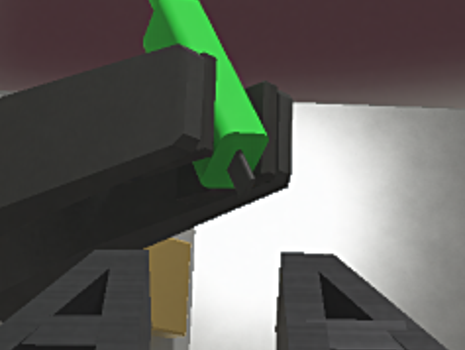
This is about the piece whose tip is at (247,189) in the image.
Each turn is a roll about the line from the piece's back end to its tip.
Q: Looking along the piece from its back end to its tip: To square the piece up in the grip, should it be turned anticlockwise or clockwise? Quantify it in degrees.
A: 19° anticlockwise
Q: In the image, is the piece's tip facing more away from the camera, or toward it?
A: toward
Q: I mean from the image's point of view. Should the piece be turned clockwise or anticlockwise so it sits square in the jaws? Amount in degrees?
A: 19° clockwise
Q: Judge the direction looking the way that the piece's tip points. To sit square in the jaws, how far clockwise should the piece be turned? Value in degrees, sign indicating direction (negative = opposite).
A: -19
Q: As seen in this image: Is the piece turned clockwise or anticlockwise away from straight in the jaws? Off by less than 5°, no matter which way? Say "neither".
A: anticlockwise
